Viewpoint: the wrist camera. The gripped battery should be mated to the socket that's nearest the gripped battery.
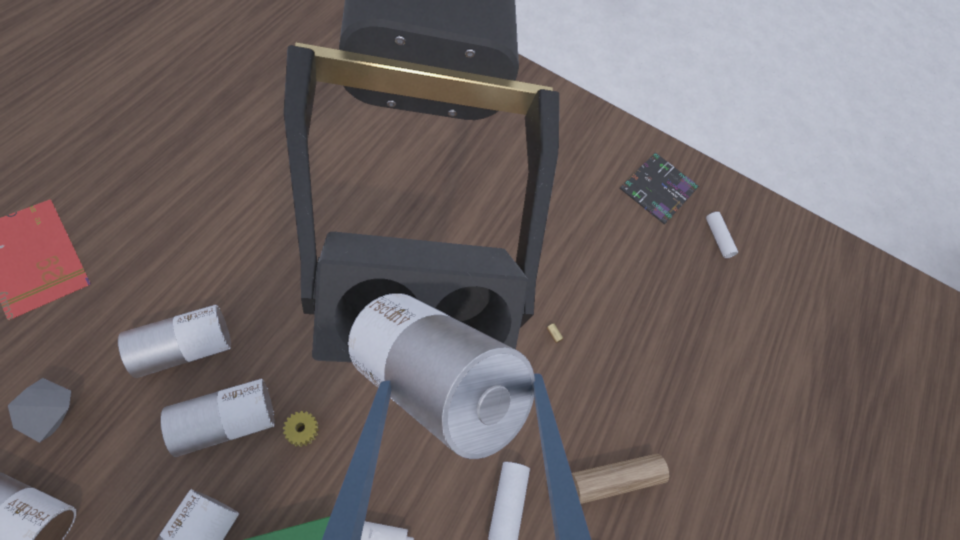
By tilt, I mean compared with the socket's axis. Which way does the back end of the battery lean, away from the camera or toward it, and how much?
Toward the camera, 5 degrees.

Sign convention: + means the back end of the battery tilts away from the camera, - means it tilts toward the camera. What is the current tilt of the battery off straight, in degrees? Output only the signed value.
-5

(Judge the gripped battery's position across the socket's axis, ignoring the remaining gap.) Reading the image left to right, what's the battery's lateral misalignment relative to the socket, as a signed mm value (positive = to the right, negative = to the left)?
+4.1 mm

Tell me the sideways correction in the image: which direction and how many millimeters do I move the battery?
Left, 4.1 mm

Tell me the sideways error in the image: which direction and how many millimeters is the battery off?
Right, 4.1 mm

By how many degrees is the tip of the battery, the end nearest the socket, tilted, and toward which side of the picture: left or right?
26° to the left

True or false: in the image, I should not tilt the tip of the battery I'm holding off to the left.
True
